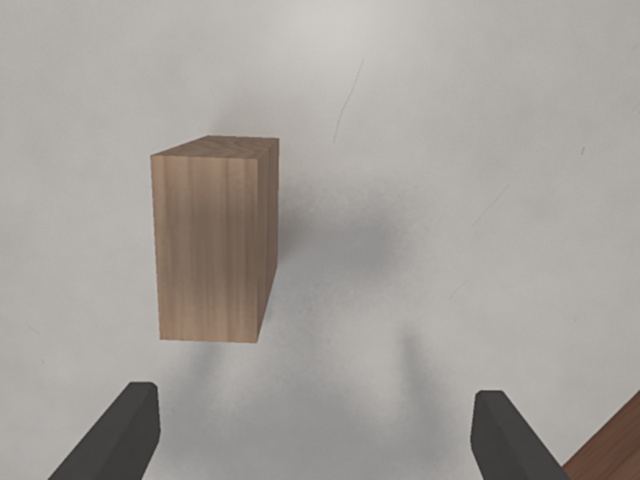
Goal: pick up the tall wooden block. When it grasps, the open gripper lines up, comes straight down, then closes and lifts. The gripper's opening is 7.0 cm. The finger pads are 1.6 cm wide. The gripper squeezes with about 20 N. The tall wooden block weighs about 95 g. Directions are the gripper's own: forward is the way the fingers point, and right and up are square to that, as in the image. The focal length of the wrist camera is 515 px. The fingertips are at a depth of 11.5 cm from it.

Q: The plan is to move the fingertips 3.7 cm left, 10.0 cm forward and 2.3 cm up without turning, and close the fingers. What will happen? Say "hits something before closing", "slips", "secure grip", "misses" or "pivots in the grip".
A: secure grip

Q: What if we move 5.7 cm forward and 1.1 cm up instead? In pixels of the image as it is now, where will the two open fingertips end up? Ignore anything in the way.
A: (211, 277) and (426, 282)

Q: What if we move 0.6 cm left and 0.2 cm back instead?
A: (131, 414) and (449, 422)

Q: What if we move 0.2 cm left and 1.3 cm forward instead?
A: (167, 377) and (449, 384)
